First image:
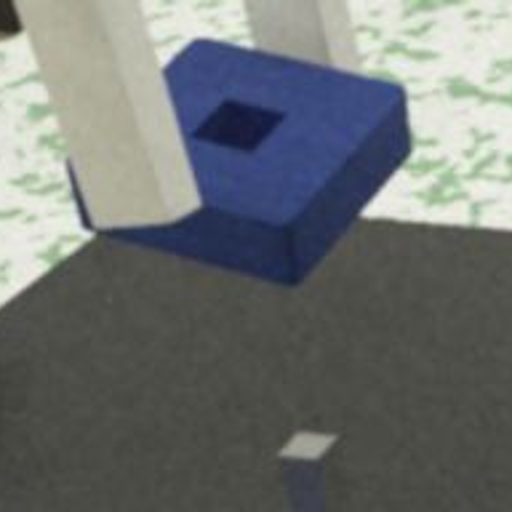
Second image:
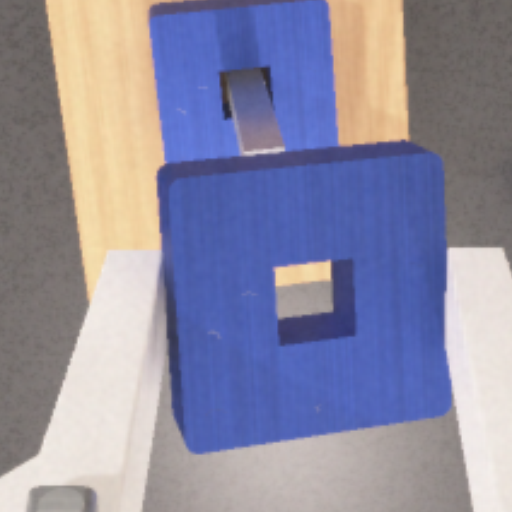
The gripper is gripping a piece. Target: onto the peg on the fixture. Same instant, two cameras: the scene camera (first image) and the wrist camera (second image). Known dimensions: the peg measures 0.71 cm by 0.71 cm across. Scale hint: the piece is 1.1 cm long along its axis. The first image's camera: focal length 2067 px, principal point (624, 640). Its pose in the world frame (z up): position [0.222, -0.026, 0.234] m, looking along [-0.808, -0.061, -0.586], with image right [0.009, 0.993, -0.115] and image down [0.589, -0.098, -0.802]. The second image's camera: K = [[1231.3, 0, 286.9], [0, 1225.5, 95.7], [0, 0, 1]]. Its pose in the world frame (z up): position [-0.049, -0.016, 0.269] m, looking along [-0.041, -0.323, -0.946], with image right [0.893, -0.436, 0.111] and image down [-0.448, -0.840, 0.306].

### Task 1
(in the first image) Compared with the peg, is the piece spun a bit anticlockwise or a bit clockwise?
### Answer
clockwise

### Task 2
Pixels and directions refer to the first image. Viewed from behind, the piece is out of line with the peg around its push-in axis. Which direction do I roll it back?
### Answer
Counterclockwise

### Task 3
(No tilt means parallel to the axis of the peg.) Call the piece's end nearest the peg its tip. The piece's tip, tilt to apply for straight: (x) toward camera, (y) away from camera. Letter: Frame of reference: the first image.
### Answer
x

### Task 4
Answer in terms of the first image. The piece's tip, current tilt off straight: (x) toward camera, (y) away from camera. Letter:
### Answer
y

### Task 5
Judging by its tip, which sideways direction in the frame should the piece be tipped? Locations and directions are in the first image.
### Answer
Right

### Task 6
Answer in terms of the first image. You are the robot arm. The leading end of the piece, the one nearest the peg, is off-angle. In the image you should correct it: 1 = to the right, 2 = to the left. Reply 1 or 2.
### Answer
1

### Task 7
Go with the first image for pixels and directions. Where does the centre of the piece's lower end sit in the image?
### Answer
(250, 189)

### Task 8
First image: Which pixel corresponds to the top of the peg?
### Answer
(307, 445)

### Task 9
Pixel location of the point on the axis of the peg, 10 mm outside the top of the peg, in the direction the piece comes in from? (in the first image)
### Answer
(294, 391)

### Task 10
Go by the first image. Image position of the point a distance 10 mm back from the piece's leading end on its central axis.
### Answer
(239, 131)

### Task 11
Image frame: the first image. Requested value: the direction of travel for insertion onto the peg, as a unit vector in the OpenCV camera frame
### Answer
[0.12, 0.80, 0.59]

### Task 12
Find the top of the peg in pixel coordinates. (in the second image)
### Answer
(266, 168)

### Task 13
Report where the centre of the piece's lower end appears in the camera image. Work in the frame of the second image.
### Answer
(294, 279)

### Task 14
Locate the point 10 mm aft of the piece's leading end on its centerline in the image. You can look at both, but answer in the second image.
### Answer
(313, 299)

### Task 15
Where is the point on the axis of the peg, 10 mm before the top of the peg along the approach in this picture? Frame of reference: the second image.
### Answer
(272, 190)

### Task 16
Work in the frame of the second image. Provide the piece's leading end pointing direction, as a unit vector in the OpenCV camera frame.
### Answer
[-0.25, -0.12, 0.96]

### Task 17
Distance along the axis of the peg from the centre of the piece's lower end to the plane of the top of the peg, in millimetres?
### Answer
44 mm

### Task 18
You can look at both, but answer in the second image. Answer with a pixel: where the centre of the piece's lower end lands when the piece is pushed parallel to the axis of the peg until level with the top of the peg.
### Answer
(265, 165)

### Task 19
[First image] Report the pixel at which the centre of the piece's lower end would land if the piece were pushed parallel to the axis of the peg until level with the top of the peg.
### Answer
(311, 445)
